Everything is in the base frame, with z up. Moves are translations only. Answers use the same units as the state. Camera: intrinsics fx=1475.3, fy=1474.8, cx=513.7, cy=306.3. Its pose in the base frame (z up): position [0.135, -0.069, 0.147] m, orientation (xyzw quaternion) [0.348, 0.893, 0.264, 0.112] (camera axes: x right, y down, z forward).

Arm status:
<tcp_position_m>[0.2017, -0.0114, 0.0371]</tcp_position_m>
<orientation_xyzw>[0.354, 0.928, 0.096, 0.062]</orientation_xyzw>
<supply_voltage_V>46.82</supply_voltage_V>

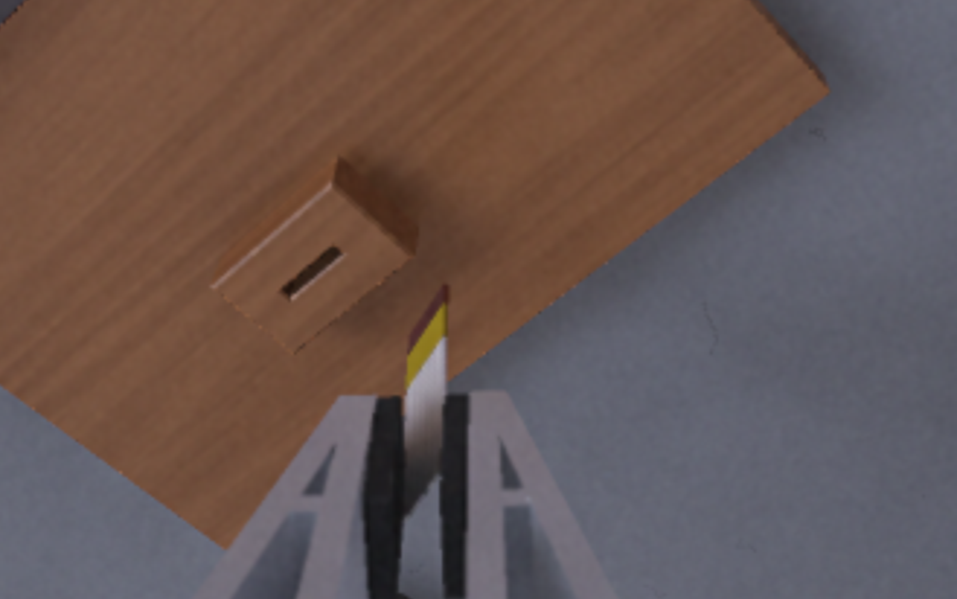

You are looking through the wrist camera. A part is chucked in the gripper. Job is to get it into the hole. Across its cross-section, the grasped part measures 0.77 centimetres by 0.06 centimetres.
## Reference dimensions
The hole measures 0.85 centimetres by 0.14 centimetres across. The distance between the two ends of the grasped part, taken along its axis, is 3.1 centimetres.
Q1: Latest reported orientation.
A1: [0.354, 0.928, 0.096, 0.062]
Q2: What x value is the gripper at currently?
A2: 0.2017
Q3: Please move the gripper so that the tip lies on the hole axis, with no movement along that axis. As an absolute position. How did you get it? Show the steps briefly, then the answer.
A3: Now at [0.2017, -0.0114, 0.0371]
Move by [0.0085, -0.0099, 0.0000]
x: 0.2017 + 0.0085 = 0.2102
y: -0.0114 - 0.0099 = -0.0213
z: 0.0371 + 0.0000 = 0.0371
Final answer: [0.2102, -0.0213, 0.0371]
